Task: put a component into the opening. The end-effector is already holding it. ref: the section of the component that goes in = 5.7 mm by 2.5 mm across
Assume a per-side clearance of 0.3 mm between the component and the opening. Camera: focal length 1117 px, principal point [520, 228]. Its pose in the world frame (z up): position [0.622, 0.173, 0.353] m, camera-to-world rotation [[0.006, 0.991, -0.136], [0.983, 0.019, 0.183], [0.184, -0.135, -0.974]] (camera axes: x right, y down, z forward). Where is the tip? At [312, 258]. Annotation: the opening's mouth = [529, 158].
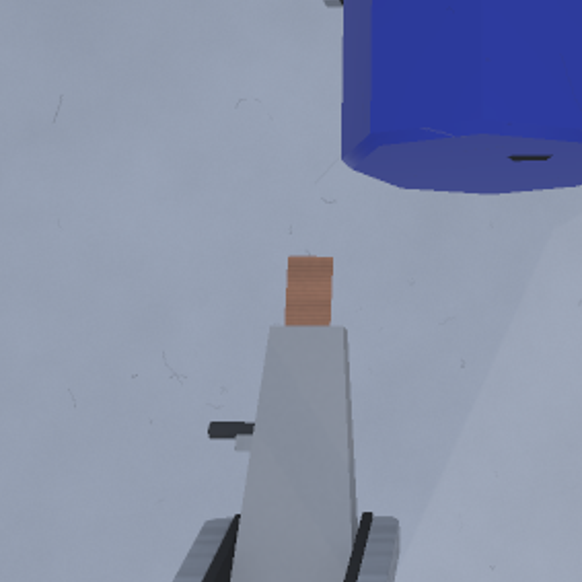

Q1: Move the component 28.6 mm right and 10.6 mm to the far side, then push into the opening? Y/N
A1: No. Tilt the component's rear end 2.6° to the far side, pivoting on its tip. Then make that move, and push it straight in.
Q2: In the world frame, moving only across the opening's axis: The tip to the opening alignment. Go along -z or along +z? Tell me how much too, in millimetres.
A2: 7.7 mm -z
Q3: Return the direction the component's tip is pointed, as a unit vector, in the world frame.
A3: [-1.00, 0.03, -0.08]
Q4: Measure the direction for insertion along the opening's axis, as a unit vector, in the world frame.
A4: [-1.00, 0.00, -0.03]
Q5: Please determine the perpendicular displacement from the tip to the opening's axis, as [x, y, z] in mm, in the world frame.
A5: [0.3, 29.5, -7.7]
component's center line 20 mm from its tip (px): [304, 419]
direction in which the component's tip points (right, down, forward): [0.01, -0.98, 0.22]
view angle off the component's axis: 79.4°
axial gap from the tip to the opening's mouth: 15.6 mm
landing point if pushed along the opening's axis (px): [314, 137]
